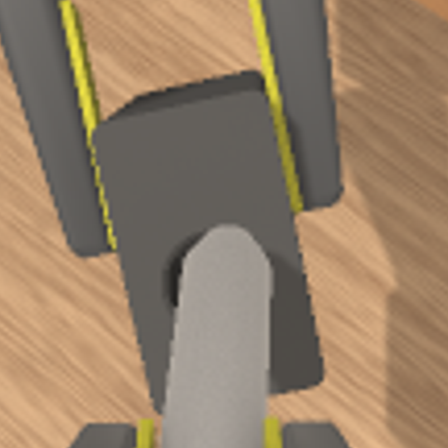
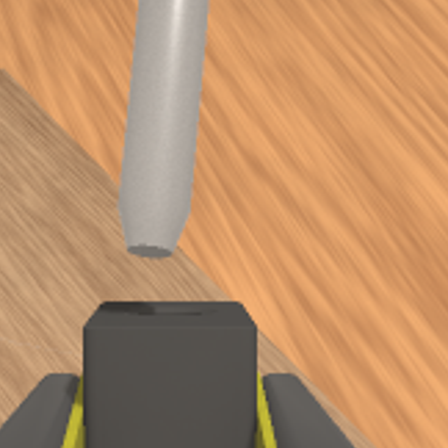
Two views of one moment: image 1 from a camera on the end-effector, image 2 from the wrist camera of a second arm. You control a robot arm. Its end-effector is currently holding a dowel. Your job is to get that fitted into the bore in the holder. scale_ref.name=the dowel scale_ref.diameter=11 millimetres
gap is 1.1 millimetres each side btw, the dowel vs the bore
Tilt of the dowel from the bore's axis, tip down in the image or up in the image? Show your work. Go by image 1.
Tip at (228, 249)
30 mm back along its center line: (218, 371)
If it were straight, that would be at (224, 289)
The difference has a component of 85.1 px down in the image
At about 8.9 px/mm, that's 85.1 / 8.9 = 9.6 mm
Its tail end leans asin(9.6 / 30) = 19° that way, so its tip points up in the image
So: up
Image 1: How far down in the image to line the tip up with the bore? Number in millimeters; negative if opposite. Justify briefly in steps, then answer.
Tip at (228, 249), bore at (216, 284)
Gap along the axis ≈ 9.5 mm
Pushed straight in, it lands at (229, 239)
Its miss has a component of 45.3 px up in the image
Scale that way ≈ 7.43 px/mm
Offset = 45.3 / 7.43 = 6.1 mm
So: 6.1
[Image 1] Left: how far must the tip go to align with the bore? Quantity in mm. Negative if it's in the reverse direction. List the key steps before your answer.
Tip at (228, 249), bore at (216, 284)
Gap along the axis ≈ 9.5 mm
Pushed straight in, it lands at (229, 239)
Its miss has a component of 13.7 px right
Scale that way ≈ 7.5 px/mm
Offset = 13.7 / 7.5 = 1.8 mm
So: 1.8
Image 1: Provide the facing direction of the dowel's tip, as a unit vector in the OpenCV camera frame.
[0.04, -0.52, 0.85]
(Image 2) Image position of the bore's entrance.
(170, 311)
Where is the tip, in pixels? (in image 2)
(149, 251)
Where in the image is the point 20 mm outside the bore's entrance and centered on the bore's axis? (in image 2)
(170, 181)
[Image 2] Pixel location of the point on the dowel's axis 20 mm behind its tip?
(161, 126)
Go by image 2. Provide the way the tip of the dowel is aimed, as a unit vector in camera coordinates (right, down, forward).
[-0.09, 0.98, -0.16]
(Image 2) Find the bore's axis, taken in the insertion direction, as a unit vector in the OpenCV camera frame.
[0.00, 0.99, 0.15]
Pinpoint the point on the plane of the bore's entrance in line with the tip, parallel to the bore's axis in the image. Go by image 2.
(150, 314)
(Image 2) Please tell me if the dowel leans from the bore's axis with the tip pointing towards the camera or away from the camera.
towards
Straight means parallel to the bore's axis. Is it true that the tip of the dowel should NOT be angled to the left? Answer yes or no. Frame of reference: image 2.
yes
